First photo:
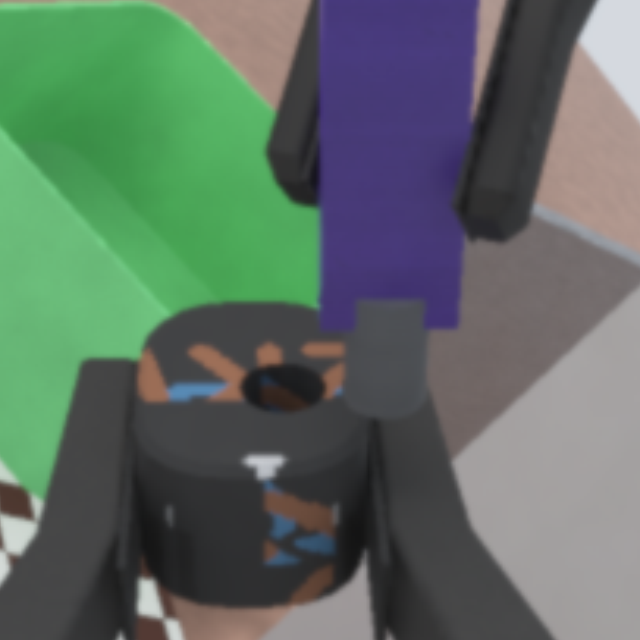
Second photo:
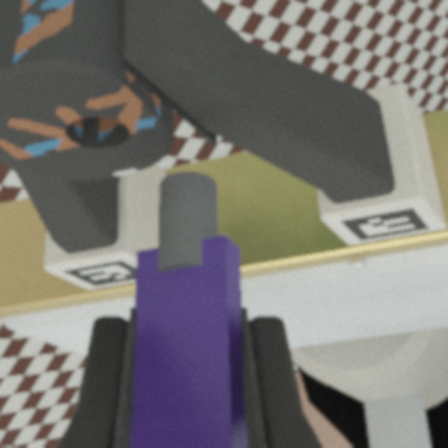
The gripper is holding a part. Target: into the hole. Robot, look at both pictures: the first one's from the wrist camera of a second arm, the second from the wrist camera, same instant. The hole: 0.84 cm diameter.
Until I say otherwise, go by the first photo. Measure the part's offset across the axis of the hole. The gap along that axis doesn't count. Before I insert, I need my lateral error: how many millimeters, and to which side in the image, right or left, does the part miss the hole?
9.3 mm, right

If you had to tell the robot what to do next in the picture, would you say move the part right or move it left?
I'd say move it left.

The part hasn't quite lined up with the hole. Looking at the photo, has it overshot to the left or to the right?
It has overshot to the right.

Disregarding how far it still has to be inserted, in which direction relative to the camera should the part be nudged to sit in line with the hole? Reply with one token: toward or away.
away
